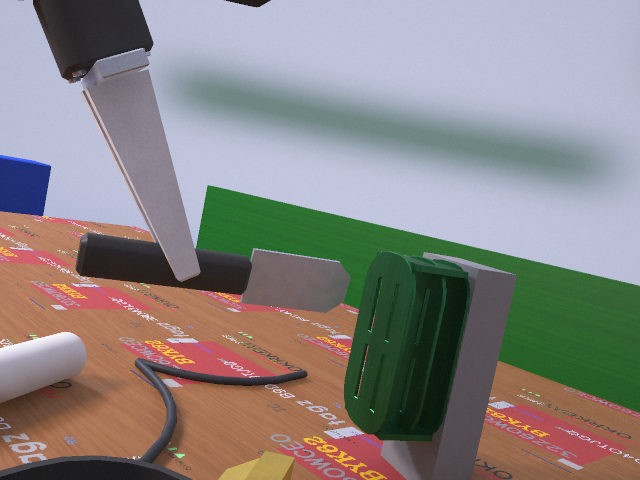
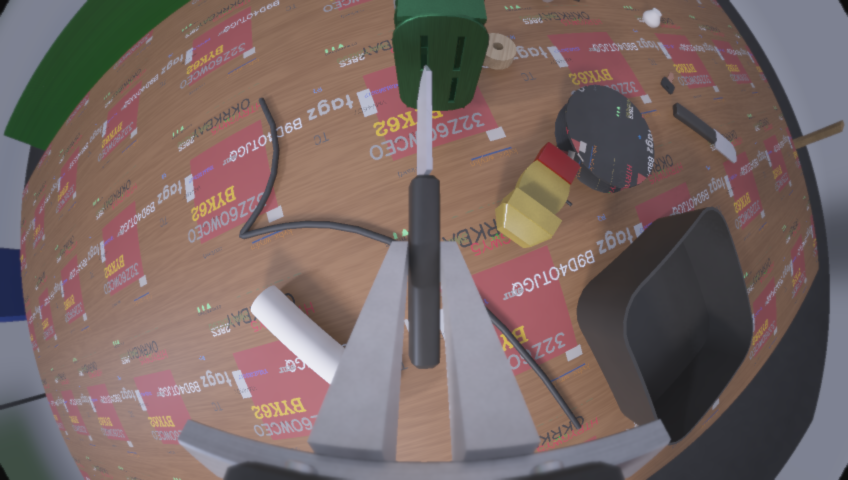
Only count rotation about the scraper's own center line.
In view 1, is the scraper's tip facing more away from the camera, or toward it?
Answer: Away

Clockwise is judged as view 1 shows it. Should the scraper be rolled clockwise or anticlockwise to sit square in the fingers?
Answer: Anticlockwise

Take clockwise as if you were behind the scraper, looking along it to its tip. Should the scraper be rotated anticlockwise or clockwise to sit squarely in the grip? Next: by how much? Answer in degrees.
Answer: Anticlockwise, 9°

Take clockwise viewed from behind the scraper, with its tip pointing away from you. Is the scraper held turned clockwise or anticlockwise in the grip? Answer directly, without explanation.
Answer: Clockwise

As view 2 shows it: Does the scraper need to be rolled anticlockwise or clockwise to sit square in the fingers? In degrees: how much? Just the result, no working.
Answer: Anticlockwise, 9°
